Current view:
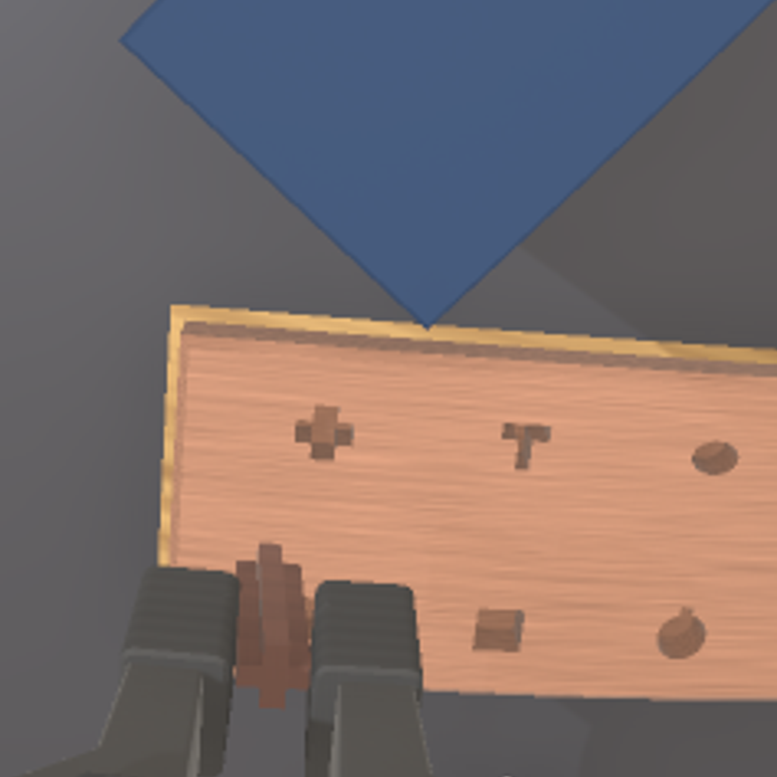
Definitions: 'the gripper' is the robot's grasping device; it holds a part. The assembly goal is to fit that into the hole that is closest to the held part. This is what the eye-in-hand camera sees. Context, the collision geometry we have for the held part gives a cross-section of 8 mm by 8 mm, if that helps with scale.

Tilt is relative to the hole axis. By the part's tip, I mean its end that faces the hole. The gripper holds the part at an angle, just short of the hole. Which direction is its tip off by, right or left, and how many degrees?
Left, 4 degrees

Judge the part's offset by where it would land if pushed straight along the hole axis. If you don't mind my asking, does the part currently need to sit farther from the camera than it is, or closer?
closer

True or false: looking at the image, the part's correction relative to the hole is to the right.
True

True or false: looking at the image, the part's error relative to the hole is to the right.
False
